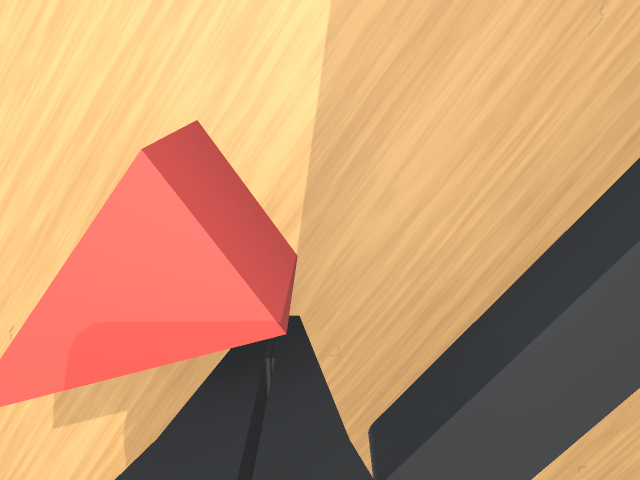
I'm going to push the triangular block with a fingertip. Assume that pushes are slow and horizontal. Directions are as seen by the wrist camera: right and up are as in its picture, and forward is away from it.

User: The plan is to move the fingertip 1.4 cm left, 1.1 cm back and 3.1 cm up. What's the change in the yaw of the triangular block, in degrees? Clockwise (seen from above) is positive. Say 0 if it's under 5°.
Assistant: -57

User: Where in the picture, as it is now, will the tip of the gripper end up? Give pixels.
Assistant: [205, 199]

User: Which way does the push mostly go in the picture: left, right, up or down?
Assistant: up

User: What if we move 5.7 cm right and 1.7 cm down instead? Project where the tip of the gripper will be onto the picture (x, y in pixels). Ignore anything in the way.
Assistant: [548, 431]

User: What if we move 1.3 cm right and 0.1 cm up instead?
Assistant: [343, 345]

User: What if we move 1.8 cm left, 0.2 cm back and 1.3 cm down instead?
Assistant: [192, 413]

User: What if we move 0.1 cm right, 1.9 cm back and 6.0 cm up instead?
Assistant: [278, 34]
